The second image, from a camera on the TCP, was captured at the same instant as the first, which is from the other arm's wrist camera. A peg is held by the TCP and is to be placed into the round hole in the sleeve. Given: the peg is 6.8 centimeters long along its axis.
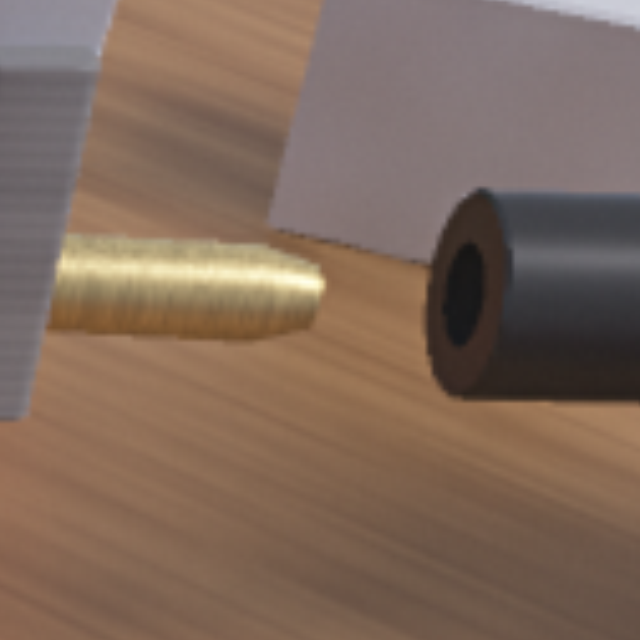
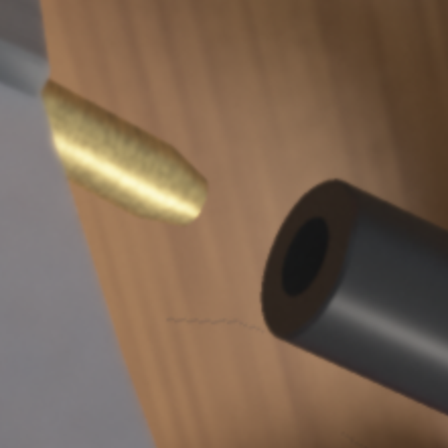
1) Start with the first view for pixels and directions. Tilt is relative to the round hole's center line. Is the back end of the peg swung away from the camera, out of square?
Yes
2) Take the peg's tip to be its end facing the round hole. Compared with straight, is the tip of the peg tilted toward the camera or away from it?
The tip is tilted 3.1° toward the camera.
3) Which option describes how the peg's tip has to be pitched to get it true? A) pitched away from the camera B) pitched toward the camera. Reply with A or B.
A
